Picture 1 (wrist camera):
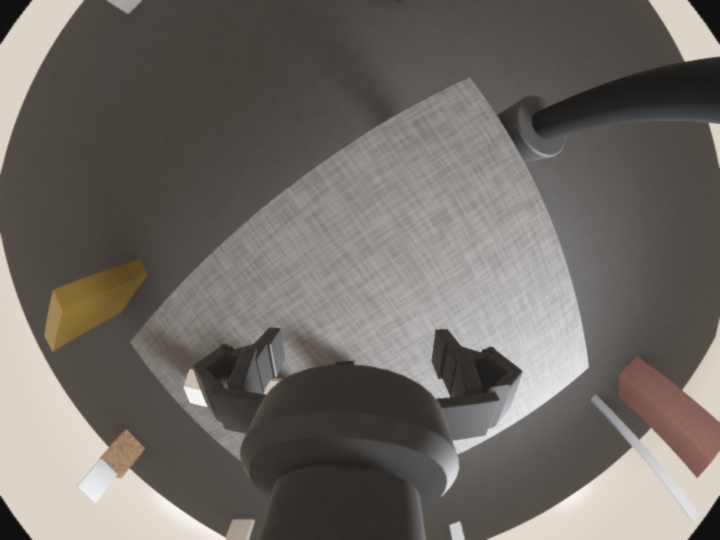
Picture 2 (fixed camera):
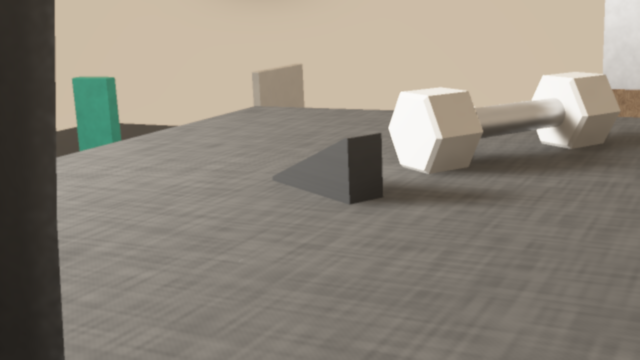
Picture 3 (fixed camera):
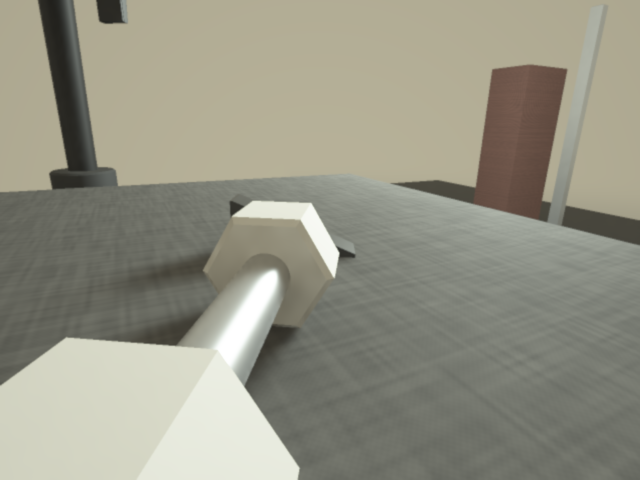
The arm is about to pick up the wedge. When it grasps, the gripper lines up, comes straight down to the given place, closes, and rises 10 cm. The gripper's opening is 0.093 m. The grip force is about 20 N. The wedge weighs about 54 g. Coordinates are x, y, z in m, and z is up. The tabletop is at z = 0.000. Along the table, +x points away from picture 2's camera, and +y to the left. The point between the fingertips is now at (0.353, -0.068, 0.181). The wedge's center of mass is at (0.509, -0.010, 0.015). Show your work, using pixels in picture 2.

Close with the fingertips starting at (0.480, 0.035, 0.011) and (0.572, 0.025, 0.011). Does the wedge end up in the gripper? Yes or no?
Open fingertips: (267, 189) and (288, 159)
Their height above the table: 0.011 m
Way in: clear.
The fingers overlap it by 0.005 m from their tips.
They meet a corner or a slope.
That's too steep for friction to hold.
Answer: No
